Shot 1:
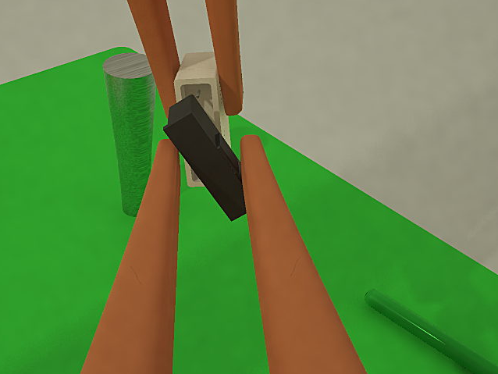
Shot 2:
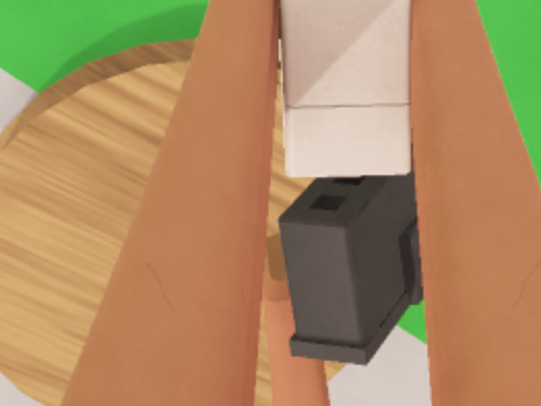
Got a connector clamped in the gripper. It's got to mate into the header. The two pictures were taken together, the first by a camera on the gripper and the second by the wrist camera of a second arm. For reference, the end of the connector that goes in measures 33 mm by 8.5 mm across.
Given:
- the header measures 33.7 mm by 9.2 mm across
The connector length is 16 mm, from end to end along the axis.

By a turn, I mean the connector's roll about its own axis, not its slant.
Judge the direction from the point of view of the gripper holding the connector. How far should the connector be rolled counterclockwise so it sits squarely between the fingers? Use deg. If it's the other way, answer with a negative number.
-30
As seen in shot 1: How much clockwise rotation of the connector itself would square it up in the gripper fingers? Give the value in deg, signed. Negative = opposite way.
30
